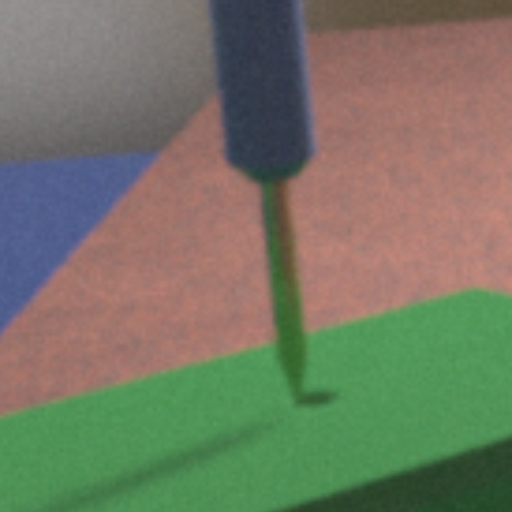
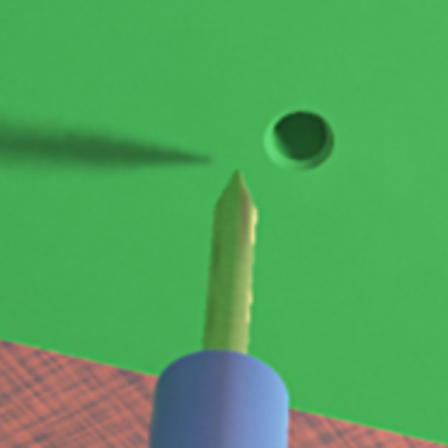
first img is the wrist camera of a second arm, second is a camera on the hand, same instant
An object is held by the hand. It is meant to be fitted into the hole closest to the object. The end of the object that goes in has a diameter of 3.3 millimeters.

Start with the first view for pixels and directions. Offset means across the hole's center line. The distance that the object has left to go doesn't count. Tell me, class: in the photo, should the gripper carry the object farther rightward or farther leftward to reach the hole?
It should carry it farther rightward.
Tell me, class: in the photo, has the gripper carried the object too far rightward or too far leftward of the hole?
It has carried it too far leftward.
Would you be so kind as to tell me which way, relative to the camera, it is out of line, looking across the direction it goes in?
Toward the camera
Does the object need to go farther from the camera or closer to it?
Farther from the camera, by 5 mm.
